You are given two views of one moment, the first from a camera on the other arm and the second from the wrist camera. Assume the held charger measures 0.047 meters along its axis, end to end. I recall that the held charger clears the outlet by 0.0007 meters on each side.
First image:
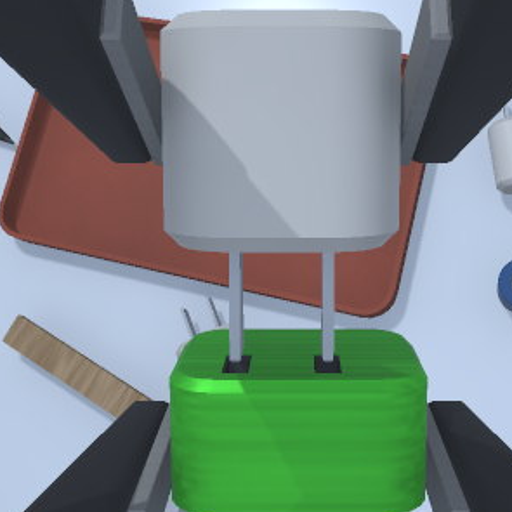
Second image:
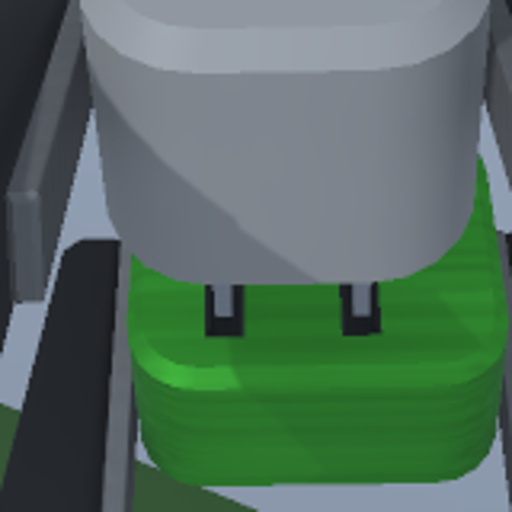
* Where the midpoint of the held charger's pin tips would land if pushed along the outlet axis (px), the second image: (292, 294)

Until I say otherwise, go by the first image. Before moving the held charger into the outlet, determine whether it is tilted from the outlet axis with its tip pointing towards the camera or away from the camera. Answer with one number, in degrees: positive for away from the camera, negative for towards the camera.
0
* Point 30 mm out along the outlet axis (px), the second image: (287, 83)
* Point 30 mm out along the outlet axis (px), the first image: (281, 150)
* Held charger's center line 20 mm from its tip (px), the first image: (281, 214)
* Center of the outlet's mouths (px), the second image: (292, 294)
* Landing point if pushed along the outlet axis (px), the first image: (282, 363)
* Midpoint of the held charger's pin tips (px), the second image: (291, 287)
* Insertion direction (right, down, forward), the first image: [0.00, 0.99, 0.12]

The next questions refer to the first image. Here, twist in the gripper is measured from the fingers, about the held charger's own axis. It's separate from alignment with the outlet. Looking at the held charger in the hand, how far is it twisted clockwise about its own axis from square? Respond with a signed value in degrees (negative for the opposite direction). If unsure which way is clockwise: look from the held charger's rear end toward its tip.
0
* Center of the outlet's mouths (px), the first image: (282, 363)
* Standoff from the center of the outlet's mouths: 1 mm
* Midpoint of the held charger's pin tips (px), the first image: (282, 356)
